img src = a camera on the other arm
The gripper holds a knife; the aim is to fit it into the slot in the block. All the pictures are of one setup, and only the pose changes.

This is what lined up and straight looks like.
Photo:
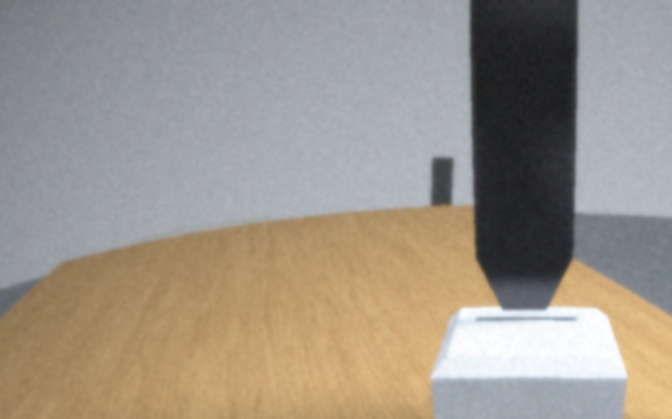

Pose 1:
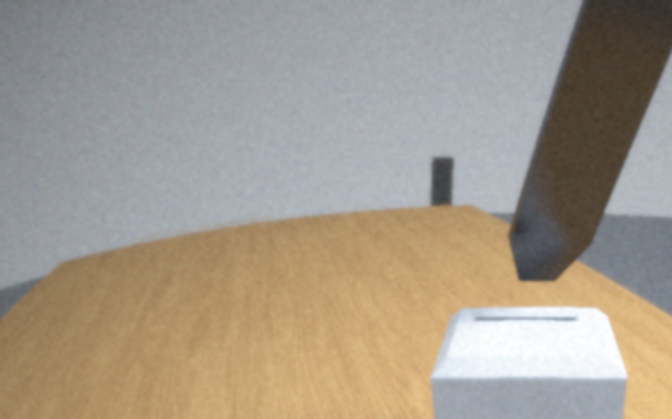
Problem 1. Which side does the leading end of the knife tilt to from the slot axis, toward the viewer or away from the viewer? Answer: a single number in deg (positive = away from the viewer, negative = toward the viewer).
20

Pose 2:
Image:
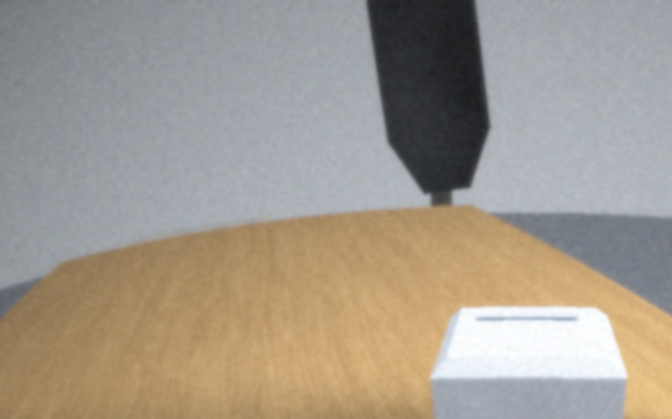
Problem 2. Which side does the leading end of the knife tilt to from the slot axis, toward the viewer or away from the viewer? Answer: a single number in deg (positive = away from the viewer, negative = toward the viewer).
1

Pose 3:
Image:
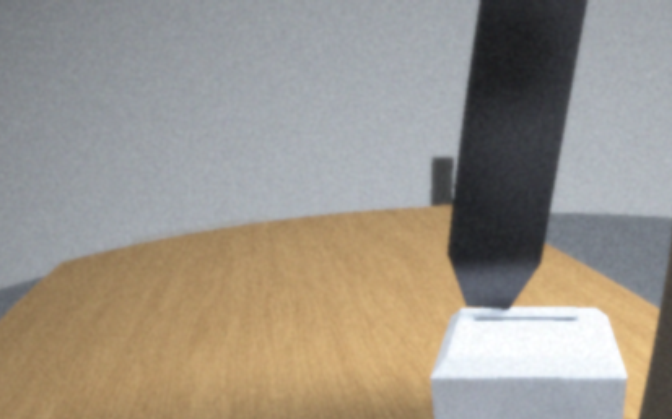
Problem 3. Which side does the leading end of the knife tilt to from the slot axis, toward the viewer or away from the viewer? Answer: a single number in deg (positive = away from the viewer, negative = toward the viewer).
2

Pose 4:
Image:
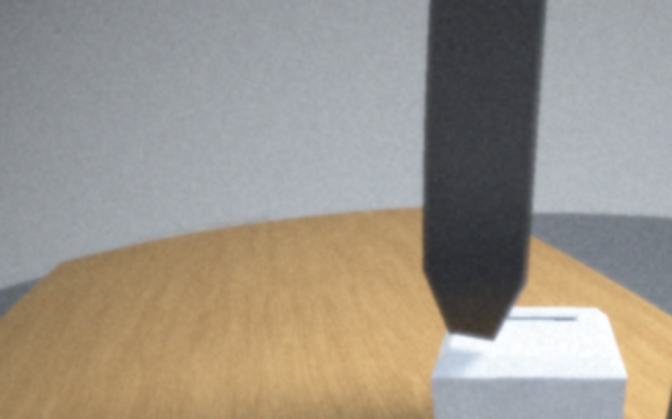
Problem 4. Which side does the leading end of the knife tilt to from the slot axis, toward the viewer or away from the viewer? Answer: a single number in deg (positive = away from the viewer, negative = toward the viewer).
-1

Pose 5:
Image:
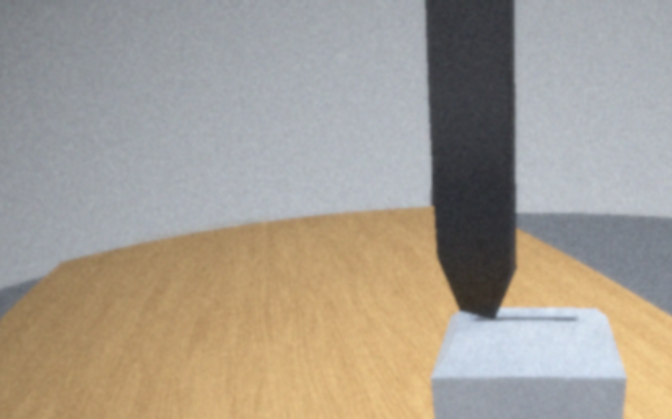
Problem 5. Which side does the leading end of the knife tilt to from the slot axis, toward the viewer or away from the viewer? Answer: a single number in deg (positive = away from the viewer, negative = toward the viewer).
1

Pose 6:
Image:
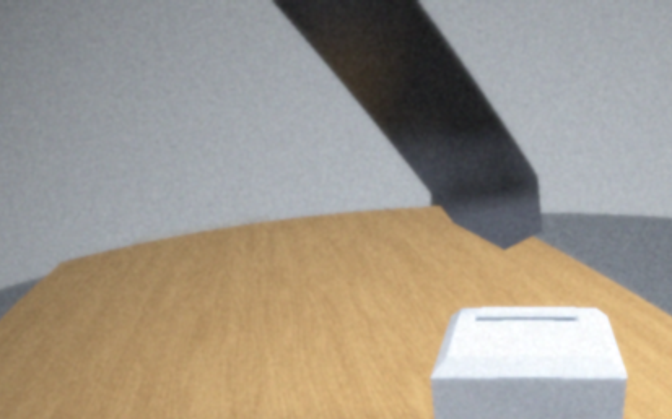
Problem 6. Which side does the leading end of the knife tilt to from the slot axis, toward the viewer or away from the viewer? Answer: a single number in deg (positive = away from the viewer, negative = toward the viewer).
19

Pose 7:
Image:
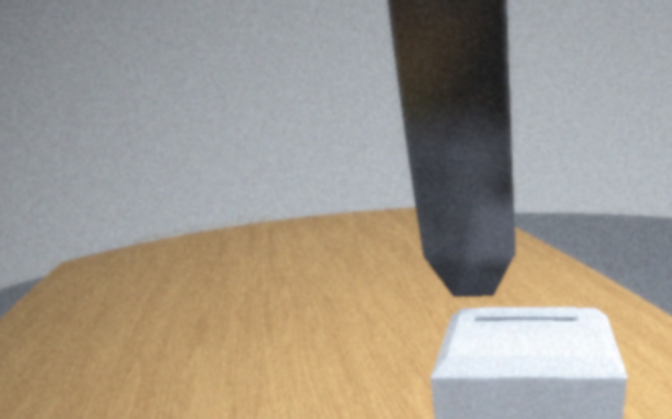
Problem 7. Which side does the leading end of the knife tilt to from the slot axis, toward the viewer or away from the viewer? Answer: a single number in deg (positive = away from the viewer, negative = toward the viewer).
19
